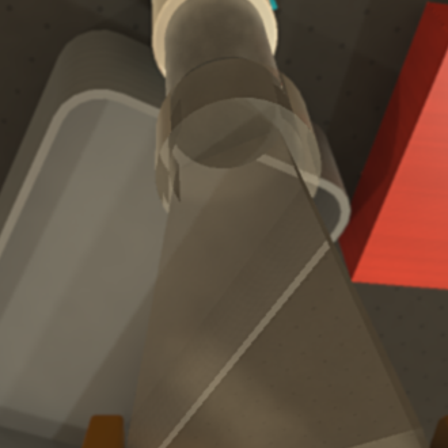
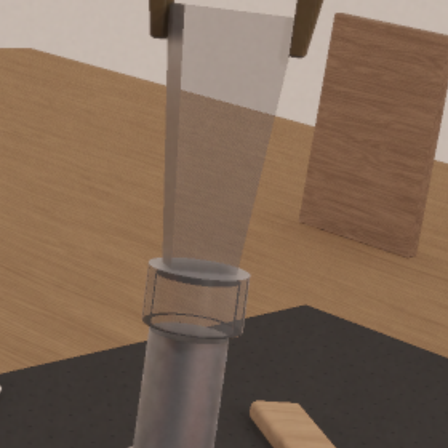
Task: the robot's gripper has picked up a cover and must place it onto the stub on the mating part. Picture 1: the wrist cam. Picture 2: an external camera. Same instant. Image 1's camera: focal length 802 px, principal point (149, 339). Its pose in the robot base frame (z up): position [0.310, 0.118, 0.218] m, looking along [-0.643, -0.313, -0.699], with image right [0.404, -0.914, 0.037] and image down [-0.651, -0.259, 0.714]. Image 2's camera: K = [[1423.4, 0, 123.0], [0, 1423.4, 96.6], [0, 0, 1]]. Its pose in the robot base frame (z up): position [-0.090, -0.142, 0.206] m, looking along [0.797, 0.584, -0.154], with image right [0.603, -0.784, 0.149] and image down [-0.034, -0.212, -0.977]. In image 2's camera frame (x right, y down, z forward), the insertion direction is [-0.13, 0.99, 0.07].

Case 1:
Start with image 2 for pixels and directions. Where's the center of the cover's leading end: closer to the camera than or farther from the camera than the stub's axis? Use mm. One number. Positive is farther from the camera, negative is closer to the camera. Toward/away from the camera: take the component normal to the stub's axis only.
-2
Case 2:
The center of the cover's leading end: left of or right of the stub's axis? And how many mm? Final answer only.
1 mm right
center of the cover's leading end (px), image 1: (231, 132)
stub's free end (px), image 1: (226, 115)
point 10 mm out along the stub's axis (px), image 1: (230, 139)
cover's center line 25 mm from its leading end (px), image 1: (241, 201)
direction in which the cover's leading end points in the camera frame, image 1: [0.01, -0.66, 0.75]
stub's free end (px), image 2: (189, 333)
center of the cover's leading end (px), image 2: (191, 325)
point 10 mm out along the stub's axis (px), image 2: (193, 298)
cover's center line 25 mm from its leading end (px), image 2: (203, 239)
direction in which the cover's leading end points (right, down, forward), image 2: [-0.12, 0.99, 0.07]
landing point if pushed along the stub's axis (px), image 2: (190, 335)
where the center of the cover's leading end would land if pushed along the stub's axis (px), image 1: (230, 125)
